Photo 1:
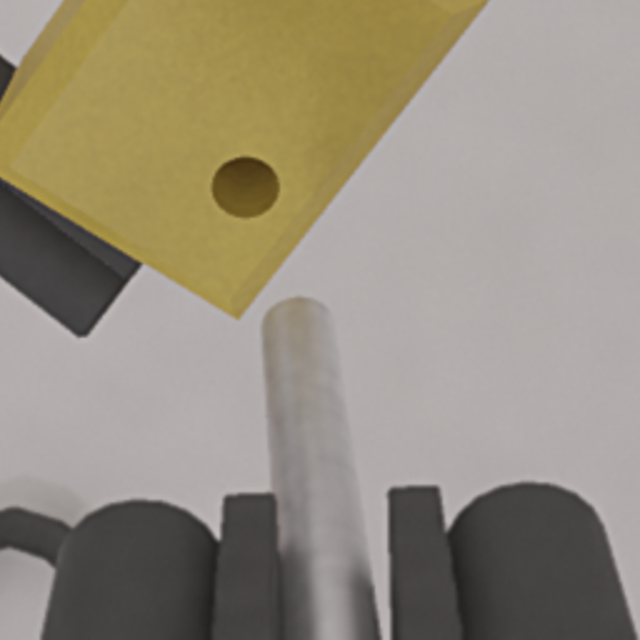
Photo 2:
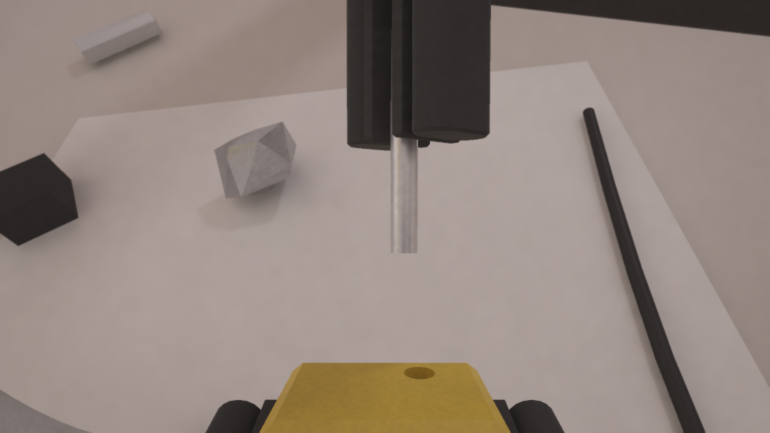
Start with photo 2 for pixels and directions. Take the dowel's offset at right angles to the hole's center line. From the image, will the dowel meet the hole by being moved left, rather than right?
No
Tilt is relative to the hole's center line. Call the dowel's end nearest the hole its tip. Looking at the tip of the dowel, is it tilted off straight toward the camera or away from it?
Toward
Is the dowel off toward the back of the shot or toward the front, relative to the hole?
Toward the back
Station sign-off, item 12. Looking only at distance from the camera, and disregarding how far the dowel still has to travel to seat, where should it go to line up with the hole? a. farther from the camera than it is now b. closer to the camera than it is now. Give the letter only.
b
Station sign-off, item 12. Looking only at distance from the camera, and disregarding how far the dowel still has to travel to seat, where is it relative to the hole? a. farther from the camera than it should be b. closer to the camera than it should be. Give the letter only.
a
